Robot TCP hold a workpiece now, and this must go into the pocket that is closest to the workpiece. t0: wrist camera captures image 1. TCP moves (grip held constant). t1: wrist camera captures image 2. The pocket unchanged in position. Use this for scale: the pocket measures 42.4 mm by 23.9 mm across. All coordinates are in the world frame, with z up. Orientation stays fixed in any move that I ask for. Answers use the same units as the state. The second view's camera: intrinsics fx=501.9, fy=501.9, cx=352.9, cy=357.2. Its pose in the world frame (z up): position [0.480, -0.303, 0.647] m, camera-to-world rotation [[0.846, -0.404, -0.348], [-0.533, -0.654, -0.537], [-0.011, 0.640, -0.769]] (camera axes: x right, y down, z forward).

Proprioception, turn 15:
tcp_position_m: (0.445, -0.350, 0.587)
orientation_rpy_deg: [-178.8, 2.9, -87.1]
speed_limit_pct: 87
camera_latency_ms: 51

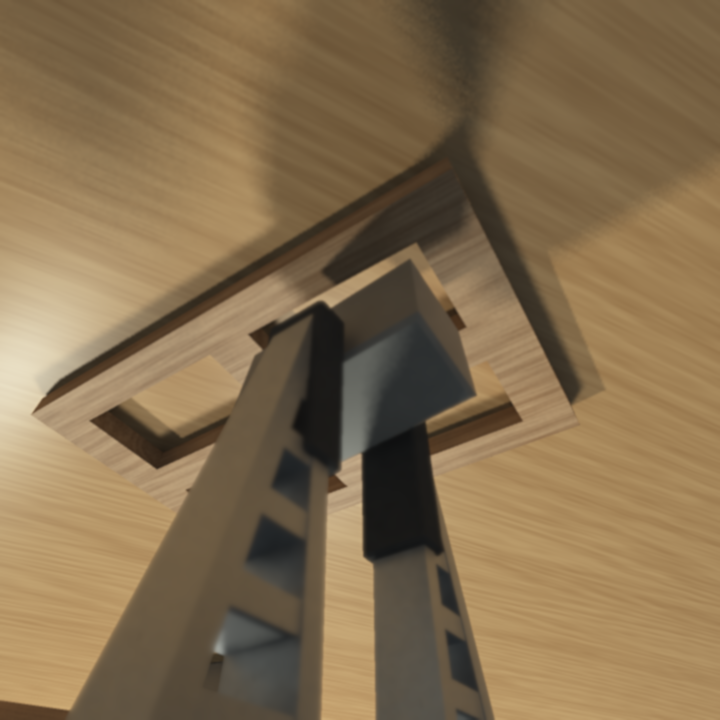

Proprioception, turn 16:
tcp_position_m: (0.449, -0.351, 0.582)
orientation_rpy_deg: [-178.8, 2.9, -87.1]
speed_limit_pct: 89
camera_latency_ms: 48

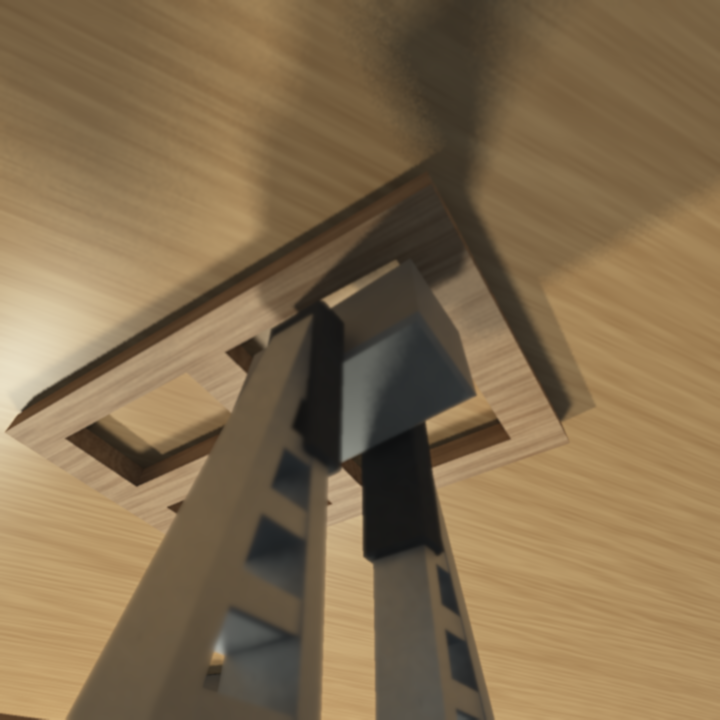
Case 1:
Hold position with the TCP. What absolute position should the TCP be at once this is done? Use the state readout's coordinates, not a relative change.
(0.449, -0.351, 0.582)
